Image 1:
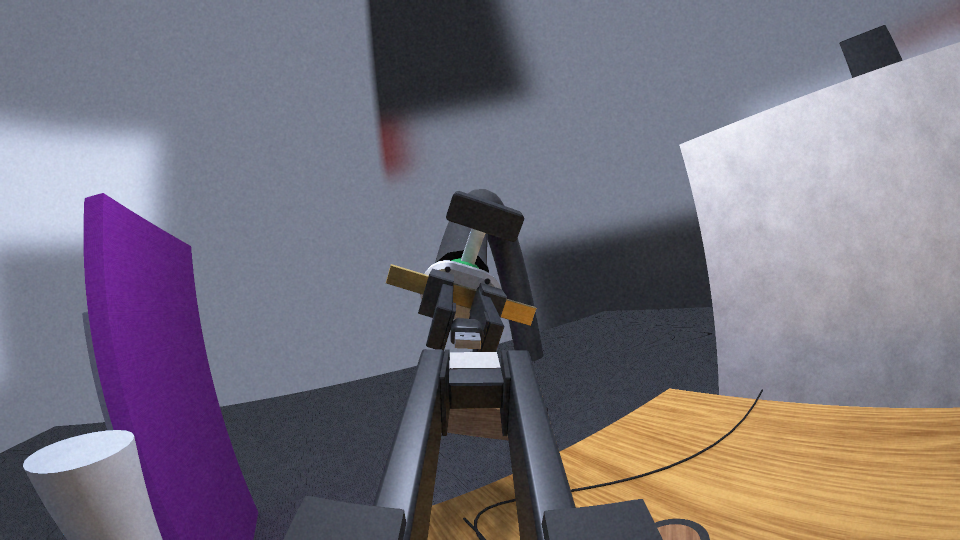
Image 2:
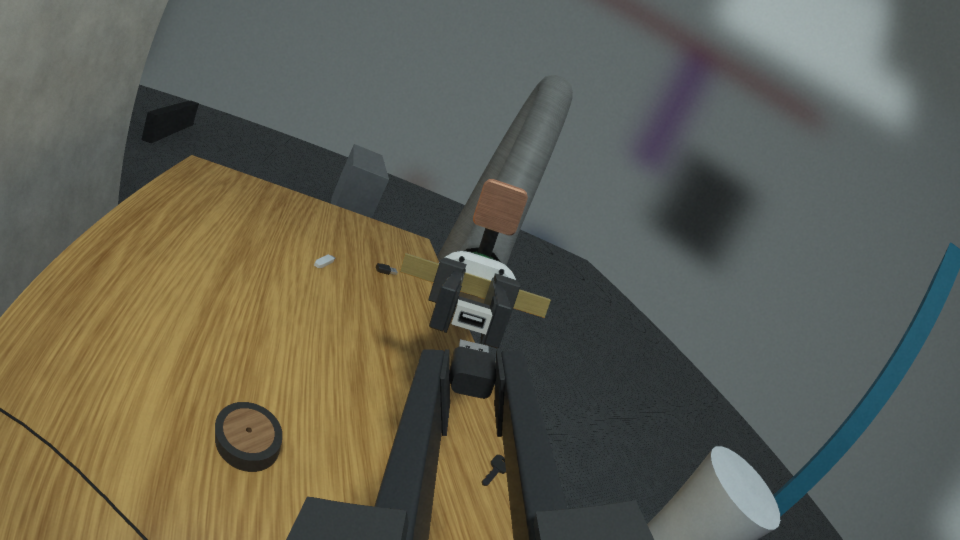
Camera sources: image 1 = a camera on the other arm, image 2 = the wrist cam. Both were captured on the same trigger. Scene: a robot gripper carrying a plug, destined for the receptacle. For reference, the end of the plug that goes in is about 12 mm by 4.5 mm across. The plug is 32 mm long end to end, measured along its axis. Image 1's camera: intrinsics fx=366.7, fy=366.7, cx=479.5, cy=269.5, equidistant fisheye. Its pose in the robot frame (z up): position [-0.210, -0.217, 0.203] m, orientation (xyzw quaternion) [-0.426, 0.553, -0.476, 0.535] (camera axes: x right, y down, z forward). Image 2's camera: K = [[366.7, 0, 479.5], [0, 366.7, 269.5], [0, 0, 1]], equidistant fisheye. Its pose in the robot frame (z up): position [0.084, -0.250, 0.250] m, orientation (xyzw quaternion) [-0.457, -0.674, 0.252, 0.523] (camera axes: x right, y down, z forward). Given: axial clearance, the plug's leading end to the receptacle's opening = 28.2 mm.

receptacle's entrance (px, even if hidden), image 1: (473, 364)
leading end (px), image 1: (467, 344)
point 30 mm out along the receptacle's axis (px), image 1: (470, 334)
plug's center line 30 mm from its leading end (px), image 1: (466, 326)
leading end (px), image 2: (473, 347)
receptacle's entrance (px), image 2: (471, 319)
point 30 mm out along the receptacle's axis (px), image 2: (472, 338)
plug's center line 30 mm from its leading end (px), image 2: (472, 383)
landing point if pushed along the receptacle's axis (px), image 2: (471, 328)
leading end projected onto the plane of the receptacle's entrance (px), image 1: (469, 373)

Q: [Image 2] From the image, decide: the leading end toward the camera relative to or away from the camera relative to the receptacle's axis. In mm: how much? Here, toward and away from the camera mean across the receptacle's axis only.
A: away, 4.4 mm

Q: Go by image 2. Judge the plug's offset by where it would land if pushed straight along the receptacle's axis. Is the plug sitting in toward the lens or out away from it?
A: out

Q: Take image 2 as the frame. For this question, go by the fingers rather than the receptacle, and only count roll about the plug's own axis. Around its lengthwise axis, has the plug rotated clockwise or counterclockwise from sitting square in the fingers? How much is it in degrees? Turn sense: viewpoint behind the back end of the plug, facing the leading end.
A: clockwise, 14°

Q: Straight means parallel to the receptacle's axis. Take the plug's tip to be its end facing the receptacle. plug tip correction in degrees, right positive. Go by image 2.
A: -2

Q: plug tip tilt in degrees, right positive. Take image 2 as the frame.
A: 2

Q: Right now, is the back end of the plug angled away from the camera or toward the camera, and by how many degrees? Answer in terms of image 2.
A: Away from the camera, 5 degrees

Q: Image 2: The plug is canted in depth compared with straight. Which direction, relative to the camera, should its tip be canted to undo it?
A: Away from the camera
